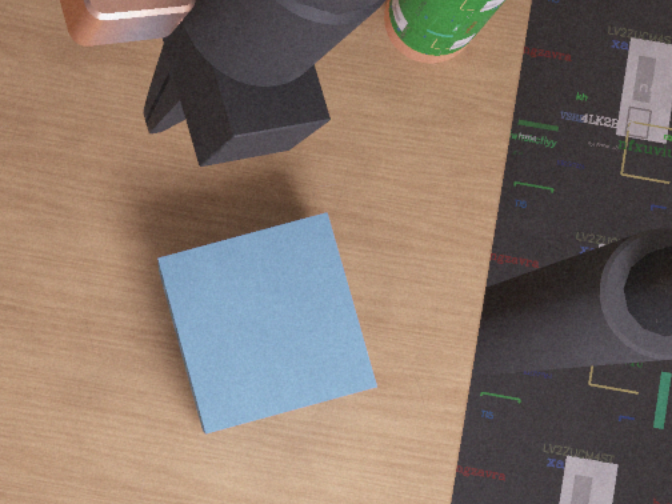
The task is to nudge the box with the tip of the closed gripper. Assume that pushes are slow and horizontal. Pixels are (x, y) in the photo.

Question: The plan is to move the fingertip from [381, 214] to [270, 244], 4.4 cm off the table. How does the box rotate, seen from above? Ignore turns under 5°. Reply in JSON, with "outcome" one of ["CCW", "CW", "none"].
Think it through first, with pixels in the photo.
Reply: In the photo, it goes mostly left.
The center of mass is at [262, 325].
The push's line passes above the center of mass.
Pushing left, above the center of mass, turns it counterclockwise.
Answer: {"outcome": "CCW"}
